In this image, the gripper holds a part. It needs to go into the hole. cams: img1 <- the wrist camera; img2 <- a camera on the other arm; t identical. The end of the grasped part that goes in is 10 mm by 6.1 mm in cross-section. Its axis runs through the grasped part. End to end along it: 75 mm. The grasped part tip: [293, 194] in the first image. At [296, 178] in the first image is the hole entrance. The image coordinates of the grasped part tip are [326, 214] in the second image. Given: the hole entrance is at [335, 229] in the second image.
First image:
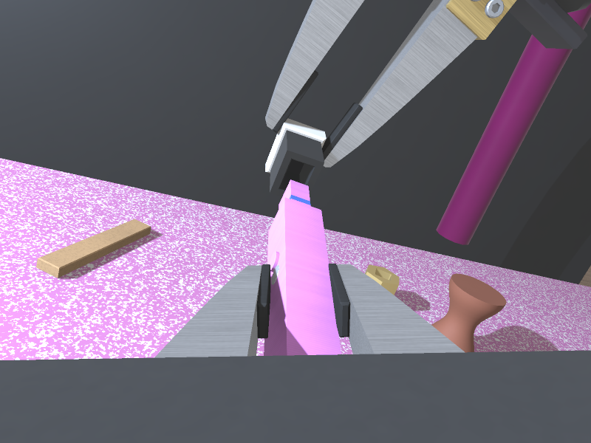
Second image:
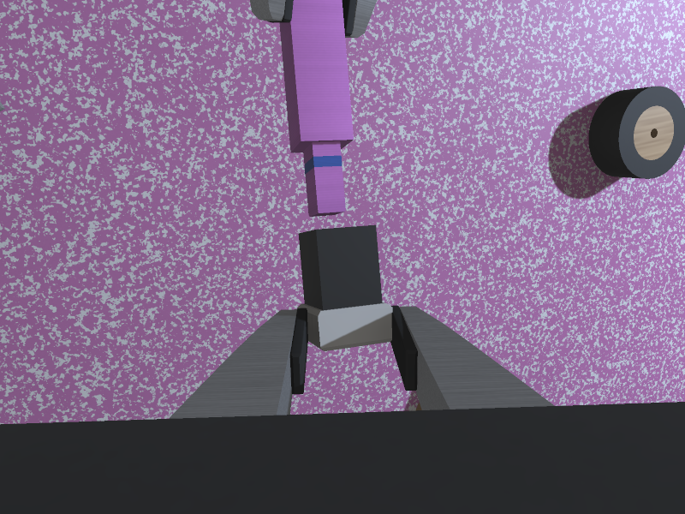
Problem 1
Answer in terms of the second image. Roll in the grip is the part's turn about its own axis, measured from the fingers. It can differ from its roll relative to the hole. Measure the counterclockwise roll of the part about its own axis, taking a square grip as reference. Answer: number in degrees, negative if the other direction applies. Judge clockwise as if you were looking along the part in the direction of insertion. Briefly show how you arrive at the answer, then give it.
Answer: Across its tip, its midline runs from [313, 215] to [339, 213]
Square in the fingers, that would run from [316, 214] to [337, 213]
So it's rolled about 22° clockwise
Answer: -22
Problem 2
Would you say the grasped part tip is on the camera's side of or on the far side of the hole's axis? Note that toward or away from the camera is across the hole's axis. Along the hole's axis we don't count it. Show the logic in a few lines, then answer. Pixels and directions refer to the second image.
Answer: The second image: tip at [326, 214], hole at [335, 229]
The first image: tip at [293, 194], hole at [296, 178]
Let g be the gap along the axis, d the offset away from the second image's camera, and s the offset to the right in the second image
s ≈ -1.6 mm
In the second image it looks 3.5 mm out along the axis: 1.0 g - 0.03 d = 3.5
In the first image it looks 5.2 mm out along the axis: 0.48 g + 0.67 d - 0.57 s = 5.2
Solving: g = 3.6 mm, d = 3.8 mm
Answer: far side
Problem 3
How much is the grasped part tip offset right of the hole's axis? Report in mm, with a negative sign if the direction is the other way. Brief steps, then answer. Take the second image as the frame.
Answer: Tip at [326, 214], hole at [335, 229]
Gap along the axis ≈ 3.6 mm
Pushed straight in, it lands at [328, 230]
Its miss has a component of 7.1 px left
Scale that way ≈ 4.57 px/mm
Offset = 7.1 / 4.57 = 1.6 mm
Answer: -1.6
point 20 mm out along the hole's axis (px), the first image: [298, 211]
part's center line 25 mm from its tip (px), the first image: [295, 240]
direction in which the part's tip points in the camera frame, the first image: [-0.03, -0.56, 0.83]
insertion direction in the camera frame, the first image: [-0.03, -0.56, 0.83]
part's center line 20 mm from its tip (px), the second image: [319, 124]
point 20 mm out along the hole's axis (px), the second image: [327, 136]
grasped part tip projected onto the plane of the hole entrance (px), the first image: [293, 189]
